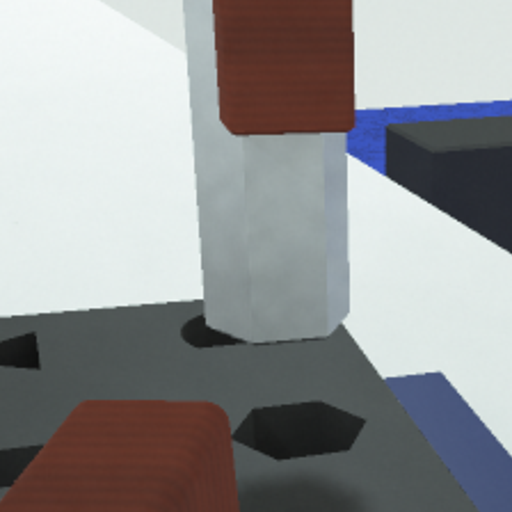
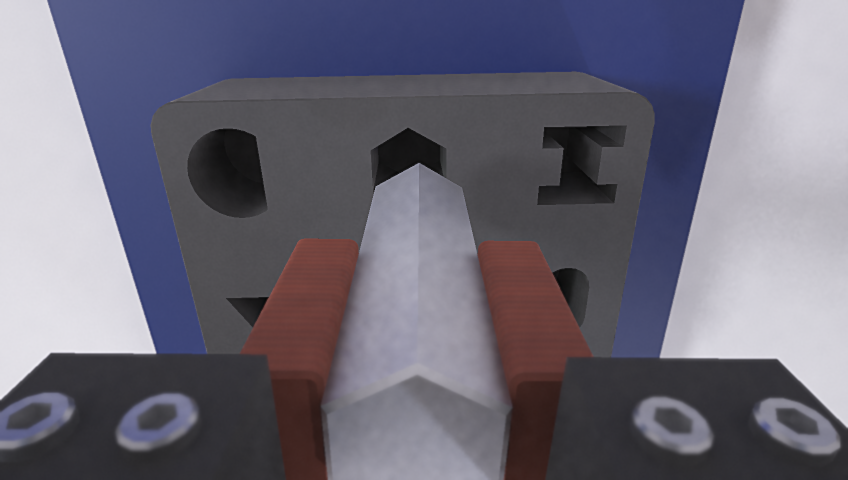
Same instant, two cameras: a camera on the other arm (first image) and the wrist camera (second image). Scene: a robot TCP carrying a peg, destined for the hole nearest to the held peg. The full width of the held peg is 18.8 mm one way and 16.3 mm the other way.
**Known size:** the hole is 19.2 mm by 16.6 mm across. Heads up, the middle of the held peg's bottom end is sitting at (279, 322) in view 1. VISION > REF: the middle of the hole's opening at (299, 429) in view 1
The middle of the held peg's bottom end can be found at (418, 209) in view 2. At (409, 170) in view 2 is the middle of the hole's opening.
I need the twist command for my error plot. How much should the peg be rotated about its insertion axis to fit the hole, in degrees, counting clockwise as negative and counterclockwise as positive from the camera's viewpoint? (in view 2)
2°
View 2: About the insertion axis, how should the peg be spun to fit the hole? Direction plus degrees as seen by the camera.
CCW 2°
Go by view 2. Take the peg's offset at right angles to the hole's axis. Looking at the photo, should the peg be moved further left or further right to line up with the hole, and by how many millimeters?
Further left, 2 mm
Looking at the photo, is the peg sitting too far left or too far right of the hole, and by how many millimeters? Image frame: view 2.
Too far right, 2 mm
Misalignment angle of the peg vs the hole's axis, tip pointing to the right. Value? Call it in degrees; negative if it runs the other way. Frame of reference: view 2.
1
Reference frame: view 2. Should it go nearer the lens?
Yes
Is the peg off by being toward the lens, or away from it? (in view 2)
Away from the lens, 3 mm.
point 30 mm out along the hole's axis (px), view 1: (292, 220)
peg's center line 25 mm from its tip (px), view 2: (418, 271)
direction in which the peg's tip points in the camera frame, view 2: [-0.01, -0.43, 0.90]
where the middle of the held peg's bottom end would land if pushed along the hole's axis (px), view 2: (417, 181)
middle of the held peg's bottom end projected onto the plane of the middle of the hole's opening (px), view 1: (284, 436)
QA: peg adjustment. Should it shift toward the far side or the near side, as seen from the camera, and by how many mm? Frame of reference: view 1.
Far side, 2 mm
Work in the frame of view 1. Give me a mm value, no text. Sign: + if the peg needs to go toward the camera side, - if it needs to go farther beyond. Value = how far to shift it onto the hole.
-2
